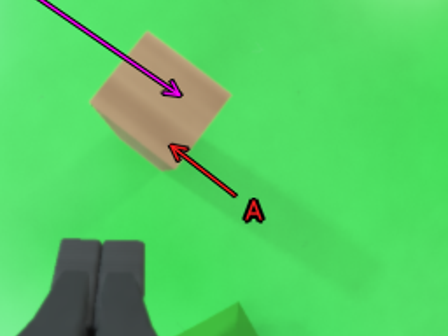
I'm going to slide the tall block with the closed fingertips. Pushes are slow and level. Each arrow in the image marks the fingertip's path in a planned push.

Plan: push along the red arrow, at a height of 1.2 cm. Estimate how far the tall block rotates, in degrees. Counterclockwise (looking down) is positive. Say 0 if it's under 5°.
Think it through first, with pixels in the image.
The push goes from (234, 195) to (171, 146).
In the image, it goes mostly left.
The center of mass is at (156, 124). Projected to the push's height, it's at (155, 134).
The push's line passes through the center of mass.
Pushing left, through the center of mass, slides it with almost no turn.
Answer: 0
